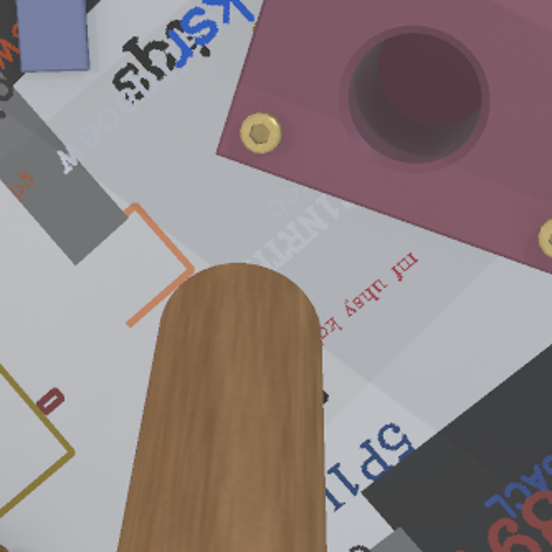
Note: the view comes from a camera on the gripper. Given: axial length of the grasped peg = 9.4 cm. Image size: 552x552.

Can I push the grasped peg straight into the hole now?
No. Tilt the grasped peg's tail end 10° left and 10° up in the image, pivoting on its tip. Shift the grasped peg 13 mm right and 19 mm up in the image. Then slide it straight in.
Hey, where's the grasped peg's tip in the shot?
(239, 337)
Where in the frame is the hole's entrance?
(413, 100)
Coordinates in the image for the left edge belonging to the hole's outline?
(347, 97)
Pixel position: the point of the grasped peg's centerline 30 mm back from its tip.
(227, 484)
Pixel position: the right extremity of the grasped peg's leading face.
(321, 338)
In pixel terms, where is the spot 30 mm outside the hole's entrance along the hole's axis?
(385, 137)
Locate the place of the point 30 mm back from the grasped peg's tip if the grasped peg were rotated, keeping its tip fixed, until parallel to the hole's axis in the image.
(171, 430)
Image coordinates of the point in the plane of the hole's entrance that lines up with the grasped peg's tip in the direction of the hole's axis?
(318, 231)
